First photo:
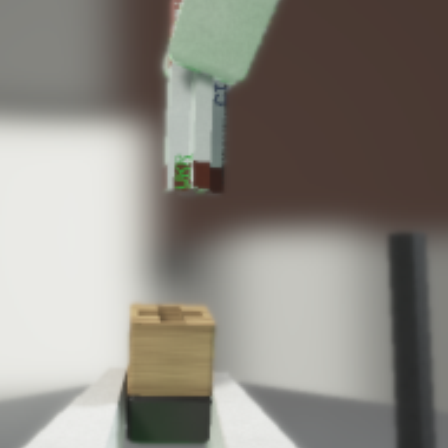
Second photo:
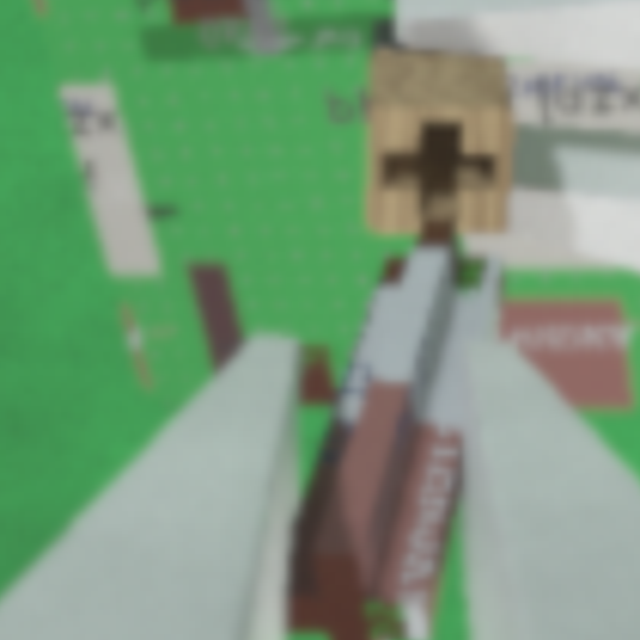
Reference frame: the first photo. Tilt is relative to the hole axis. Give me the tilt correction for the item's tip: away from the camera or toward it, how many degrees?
Away from the camera, 11.1°
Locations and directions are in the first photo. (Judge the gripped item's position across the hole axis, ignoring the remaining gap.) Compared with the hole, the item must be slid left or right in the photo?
Left
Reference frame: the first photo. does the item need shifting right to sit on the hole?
no
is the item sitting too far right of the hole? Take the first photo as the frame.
yes
